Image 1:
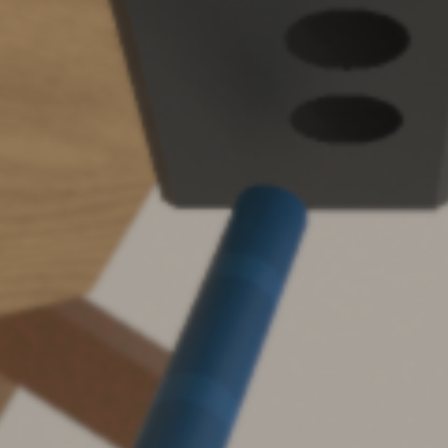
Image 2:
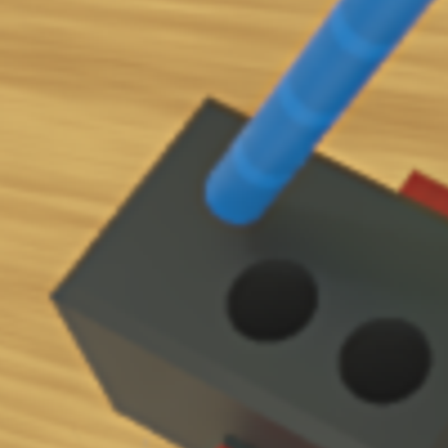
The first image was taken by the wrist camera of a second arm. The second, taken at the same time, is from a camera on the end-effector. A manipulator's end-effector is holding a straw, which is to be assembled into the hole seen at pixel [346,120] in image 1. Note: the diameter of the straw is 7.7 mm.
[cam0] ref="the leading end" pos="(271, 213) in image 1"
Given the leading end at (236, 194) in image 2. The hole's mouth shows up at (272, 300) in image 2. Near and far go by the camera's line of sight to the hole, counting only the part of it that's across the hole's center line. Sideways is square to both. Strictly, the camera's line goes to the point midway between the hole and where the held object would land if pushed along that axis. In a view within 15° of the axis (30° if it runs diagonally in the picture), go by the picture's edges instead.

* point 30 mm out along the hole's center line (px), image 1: (345, 422)
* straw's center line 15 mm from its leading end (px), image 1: (230, 317)
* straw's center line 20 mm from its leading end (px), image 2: (294, 119)
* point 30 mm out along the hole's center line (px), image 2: (230, 176)
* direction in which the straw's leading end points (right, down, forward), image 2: [-0.47, 0.48, 0.74]
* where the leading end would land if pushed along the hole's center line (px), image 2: (244, 217)
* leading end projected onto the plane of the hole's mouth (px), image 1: (273, 159)
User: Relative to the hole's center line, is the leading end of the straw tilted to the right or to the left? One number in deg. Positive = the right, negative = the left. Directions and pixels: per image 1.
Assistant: 13
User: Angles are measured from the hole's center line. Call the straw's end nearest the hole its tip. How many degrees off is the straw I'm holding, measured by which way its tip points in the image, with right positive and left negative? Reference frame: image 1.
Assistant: 13°
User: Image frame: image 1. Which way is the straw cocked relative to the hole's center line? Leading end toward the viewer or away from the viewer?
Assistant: away
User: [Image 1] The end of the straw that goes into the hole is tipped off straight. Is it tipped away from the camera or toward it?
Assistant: away
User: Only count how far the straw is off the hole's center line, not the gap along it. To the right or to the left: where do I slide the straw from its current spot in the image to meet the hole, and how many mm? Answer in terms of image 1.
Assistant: To the right, 7.3 mm
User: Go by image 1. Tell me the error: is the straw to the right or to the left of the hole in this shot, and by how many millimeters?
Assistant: To the left, 7.3 millimeters
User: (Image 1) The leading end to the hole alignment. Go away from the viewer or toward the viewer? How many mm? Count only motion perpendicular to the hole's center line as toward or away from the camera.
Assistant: toward, 9.5 mm
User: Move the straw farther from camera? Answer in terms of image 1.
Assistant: No
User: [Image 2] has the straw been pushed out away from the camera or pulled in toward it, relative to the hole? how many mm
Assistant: pushed out away from the camera, 12.0 mm
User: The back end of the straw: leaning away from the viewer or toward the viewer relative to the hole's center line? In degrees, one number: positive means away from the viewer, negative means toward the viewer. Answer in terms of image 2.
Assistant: -12
